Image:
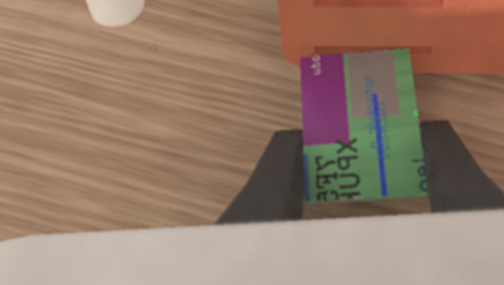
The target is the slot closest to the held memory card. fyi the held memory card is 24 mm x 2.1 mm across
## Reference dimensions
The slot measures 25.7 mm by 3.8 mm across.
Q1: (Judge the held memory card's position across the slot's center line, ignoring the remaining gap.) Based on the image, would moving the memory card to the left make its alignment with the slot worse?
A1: Yes
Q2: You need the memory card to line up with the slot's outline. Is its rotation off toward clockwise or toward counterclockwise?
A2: It's off toward counterclockwise.
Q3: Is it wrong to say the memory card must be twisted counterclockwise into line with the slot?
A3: Yes
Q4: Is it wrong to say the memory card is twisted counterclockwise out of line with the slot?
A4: No
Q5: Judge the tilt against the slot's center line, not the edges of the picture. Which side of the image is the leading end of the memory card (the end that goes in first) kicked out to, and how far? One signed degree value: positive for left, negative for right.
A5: 4°
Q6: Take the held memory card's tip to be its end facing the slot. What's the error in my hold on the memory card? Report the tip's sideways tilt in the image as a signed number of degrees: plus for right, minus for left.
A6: -4°
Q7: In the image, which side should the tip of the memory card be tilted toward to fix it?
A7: Right
